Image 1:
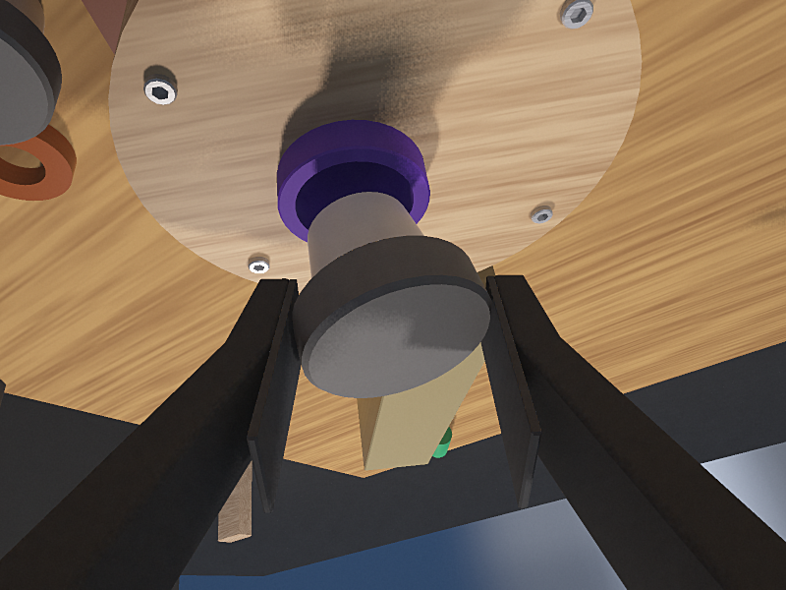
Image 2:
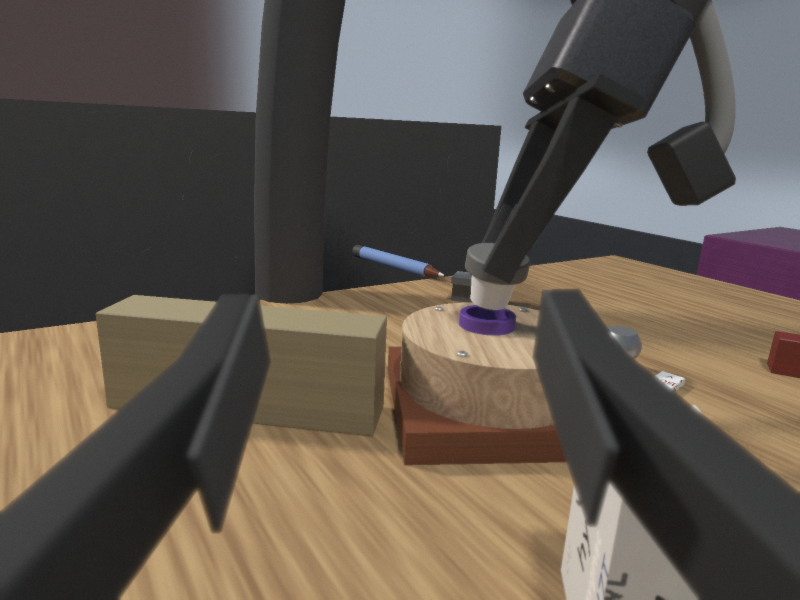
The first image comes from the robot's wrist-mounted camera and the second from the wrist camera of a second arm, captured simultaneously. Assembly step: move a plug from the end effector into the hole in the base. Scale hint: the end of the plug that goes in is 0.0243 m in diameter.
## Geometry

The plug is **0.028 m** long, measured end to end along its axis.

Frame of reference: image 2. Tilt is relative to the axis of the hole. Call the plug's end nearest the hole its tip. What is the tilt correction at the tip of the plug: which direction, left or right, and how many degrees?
Right, 6°

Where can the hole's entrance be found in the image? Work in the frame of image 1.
[355, 205]

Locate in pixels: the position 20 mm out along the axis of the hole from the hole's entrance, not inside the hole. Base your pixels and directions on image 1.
[365, 285]

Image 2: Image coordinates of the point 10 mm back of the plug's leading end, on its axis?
[492, 284]

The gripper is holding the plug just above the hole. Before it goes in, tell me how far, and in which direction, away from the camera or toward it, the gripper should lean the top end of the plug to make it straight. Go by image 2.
9 degrees, away from the camera

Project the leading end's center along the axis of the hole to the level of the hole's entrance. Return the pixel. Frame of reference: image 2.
[487, 313]

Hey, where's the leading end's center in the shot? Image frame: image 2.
[489, 300]

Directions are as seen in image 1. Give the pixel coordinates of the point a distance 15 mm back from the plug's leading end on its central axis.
[380, 288]

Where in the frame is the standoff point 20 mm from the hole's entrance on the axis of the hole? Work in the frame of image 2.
[491, 278]

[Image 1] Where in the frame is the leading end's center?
[358, 232]

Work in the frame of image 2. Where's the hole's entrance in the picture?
[487, 313]

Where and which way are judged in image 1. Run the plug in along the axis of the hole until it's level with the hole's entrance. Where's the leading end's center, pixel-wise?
[355, 205]

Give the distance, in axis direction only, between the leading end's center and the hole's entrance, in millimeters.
7

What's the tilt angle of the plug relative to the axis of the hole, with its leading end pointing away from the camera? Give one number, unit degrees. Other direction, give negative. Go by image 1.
5

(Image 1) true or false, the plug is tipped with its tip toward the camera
false

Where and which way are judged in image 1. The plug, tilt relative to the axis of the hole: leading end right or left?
left

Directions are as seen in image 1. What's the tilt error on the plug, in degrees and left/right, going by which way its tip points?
10° left
